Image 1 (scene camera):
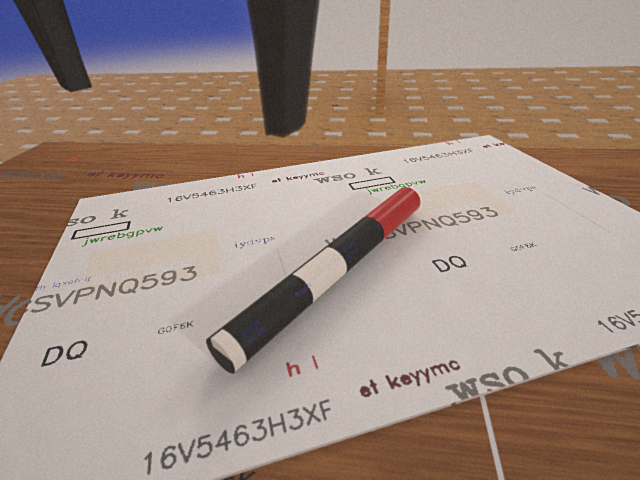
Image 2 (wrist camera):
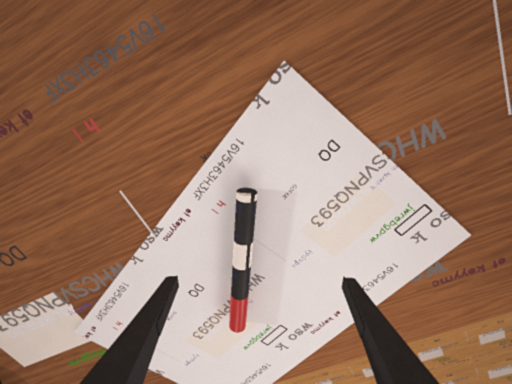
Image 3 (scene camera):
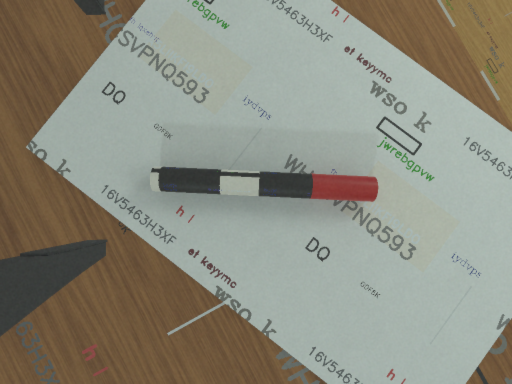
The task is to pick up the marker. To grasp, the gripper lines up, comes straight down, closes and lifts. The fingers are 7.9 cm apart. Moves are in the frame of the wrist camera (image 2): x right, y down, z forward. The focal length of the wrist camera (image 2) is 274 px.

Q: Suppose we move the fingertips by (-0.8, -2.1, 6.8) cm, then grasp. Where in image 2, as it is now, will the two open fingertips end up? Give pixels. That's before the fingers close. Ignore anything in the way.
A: (193, 221) and (301, 222)

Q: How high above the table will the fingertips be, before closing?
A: 2.2 cm

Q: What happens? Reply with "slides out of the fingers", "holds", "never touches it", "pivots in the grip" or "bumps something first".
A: never touches it

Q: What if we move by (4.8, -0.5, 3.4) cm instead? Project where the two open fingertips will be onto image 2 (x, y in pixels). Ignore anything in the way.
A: (272, 254) and (403, 255)

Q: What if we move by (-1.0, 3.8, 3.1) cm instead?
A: (176, 328) and (309, 329)

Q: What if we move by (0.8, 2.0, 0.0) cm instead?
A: (195, 322) and (359, 324)

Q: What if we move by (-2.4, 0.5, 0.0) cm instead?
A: (128, 291) and (292, 293)

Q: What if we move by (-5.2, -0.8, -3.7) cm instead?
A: (0, 292) and (225, 294)

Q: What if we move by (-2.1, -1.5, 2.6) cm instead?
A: (155, 239) and (291, 240)

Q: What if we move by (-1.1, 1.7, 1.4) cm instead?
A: (165, 304) and (312, 305)
